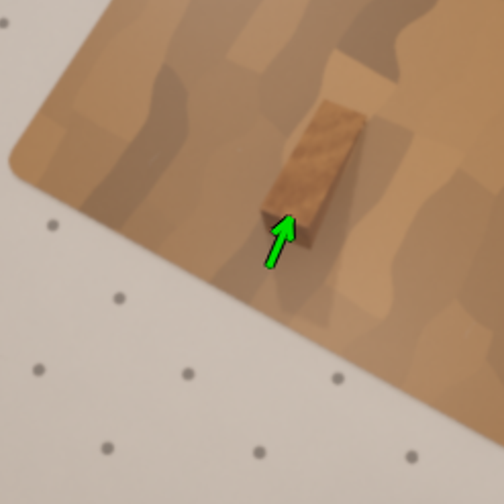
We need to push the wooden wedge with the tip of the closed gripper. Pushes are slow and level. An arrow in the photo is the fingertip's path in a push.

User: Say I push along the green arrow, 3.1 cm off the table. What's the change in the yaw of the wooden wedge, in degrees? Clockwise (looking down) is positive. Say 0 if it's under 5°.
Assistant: 0

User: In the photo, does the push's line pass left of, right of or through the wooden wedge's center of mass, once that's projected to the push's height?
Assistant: Through it

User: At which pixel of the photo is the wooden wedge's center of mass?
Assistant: (308, 185)

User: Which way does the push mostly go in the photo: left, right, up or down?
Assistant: up

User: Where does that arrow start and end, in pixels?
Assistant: From (269, 265) to (289, 220)
